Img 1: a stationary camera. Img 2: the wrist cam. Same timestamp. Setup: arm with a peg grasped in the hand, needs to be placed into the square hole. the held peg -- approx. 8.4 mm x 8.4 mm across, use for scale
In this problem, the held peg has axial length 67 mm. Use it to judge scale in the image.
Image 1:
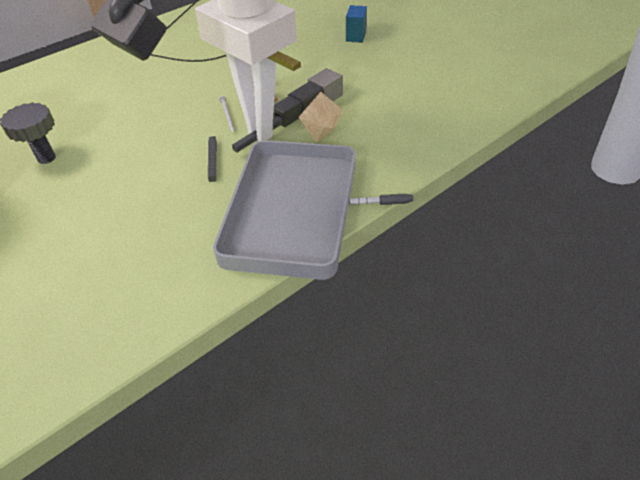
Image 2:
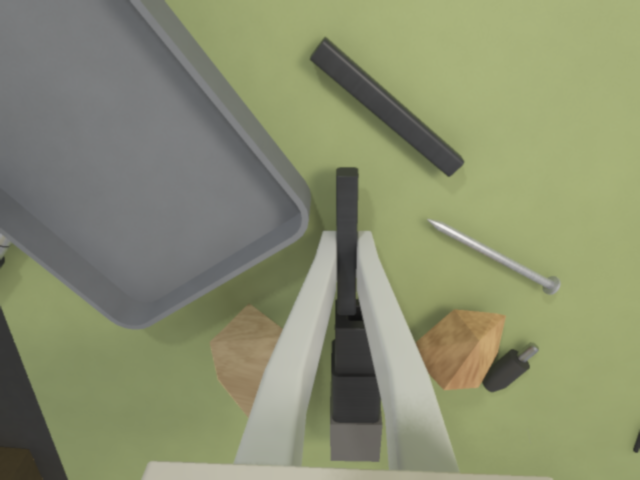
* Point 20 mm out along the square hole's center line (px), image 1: [265, 125]
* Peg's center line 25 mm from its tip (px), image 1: [263, 130]
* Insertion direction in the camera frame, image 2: [0.03, 0.84, 0.54]
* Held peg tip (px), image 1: [280, 120]
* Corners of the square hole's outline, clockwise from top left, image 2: [347, 306], [367, 306], [368, 320], [347, 320]
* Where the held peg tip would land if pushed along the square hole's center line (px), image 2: [346, 312]
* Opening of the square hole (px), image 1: [278, 117]
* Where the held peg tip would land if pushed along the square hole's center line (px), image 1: [281, 119]
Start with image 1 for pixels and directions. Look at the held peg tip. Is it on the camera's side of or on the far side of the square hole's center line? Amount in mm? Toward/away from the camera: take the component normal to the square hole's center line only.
3.3 mm to the camera's side
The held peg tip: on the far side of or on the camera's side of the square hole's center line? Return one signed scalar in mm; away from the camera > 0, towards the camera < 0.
-3.3
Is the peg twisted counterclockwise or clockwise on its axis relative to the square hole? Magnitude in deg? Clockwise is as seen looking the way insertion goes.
1.2° clockwise
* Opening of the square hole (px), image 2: [357, 313]
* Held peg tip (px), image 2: [346, 308]
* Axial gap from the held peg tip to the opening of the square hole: 1.9 mm
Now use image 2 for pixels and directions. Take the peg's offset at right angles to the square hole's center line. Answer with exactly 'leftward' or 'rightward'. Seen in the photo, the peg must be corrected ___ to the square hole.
rightward
